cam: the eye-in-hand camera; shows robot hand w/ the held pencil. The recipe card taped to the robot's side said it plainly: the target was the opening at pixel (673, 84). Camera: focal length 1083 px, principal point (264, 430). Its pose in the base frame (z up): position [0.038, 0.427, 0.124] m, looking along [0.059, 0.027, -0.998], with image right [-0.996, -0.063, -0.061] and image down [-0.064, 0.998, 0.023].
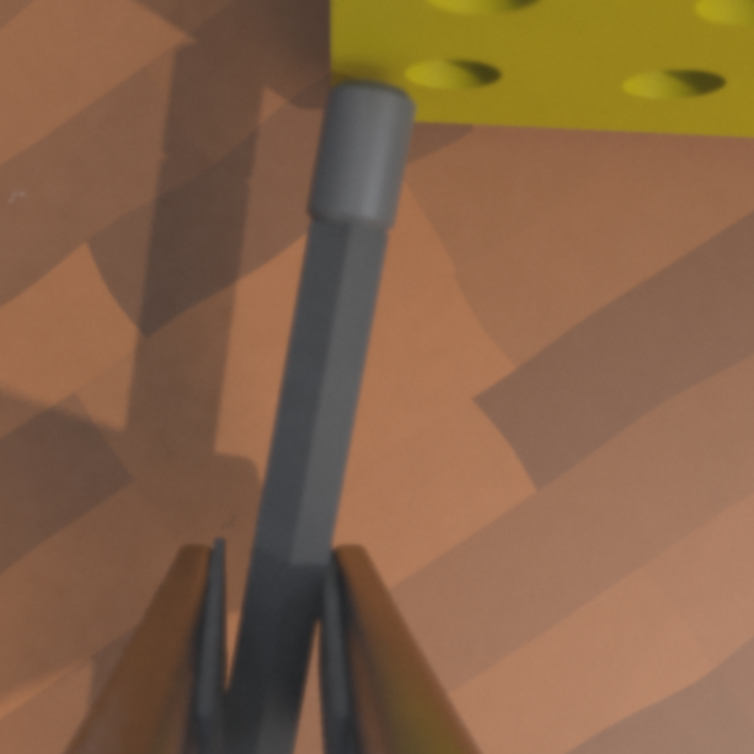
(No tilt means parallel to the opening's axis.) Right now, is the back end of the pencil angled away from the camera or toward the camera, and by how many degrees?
Away from the camera, 2 degrees
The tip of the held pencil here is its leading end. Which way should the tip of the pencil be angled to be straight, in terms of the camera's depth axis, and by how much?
Away from the camera, 2°
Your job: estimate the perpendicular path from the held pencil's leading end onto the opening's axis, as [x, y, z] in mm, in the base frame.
[-27.4, 0.0, -1.4]
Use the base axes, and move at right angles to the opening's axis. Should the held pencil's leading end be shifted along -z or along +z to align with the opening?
-z
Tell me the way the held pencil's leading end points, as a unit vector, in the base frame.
[-0.11, -0.99, 0.05]
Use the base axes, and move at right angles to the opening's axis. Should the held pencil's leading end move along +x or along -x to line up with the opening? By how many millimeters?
-x, 27.4 mm
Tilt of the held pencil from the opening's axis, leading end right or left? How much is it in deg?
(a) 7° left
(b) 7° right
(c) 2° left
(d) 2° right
b
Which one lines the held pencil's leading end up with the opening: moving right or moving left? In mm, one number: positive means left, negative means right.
-26.9
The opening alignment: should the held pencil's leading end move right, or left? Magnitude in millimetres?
right, 26.9 mm
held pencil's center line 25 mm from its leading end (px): (325, 356)
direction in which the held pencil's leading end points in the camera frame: [0.17, -0.98, -0.09]
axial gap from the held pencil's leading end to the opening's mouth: 2.0 mm
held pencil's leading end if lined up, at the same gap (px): (672, 107)
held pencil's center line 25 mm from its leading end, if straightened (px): (355, 360)
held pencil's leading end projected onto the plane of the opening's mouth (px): (374, 66)
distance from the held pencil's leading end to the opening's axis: 27.5 mm
